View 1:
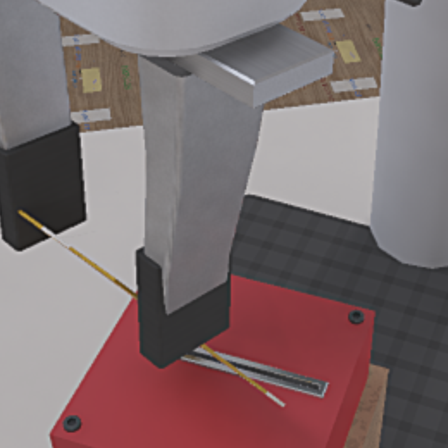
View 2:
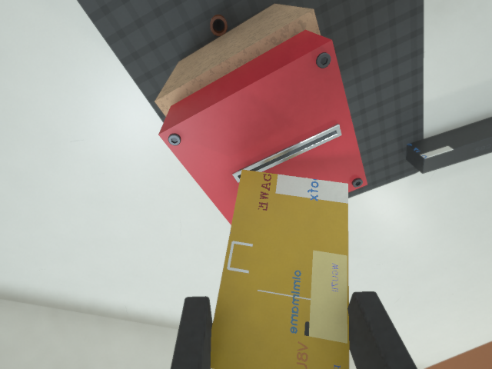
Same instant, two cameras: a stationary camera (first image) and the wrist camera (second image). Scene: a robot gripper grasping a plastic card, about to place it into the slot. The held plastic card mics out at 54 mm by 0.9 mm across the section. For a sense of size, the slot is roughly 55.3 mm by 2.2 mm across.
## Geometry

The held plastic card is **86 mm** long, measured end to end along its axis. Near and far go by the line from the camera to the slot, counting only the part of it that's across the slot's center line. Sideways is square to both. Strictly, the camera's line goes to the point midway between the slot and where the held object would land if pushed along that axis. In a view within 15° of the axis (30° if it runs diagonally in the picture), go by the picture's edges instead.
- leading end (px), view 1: (232, 368)
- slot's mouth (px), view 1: (242, 366)
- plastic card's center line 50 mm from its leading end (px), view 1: (141, 300)
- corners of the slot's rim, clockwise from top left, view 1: (169, 343), (319, 384), (317, 389), (166, 348)
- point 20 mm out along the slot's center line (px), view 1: (240, 328)
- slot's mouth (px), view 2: (285, 155)
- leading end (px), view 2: (293, 176)
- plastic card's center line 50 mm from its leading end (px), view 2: (284, 279)
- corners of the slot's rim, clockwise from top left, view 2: (237, 176), (335, 130), (336, 134), (239, 178)
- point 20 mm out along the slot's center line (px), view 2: (294, 178)
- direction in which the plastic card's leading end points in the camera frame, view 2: [0.16, -0.90, 0.41]
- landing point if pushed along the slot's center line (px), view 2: (290, 167)
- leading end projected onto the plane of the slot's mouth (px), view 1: (232, 384)
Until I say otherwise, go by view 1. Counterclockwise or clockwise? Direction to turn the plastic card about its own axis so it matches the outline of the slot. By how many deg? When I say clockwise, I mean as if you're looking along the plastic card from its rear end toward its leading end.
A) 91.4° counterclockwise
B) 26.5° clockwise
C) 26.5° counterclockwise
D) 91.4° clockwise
C
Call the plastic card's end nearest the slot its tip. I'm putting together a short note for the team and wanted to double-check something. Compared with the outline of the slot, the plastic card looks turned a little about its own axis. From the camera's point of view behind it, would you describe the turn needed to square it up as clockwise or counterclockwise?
Counterclockwise
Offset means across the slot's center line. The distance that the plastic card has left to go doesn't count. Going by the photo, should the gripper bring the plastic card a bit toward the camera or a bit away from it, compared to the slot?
A bit away from the camera, 7.3 mm.
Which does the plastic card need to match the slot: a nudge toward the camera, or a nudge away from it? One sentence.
It needs a nudge away from the camera.
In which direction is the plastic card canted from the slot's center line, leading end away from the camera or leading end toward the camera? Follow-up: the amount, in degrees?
away, 8.9°
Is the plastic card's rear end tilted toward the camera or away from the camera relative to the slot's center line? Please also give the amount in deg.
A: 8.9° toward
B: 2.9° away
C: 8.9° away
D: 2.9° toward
A
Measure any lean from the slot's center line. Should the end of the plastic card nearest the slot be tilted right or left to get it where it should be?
left
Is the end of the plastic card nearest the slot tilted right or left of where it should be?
right
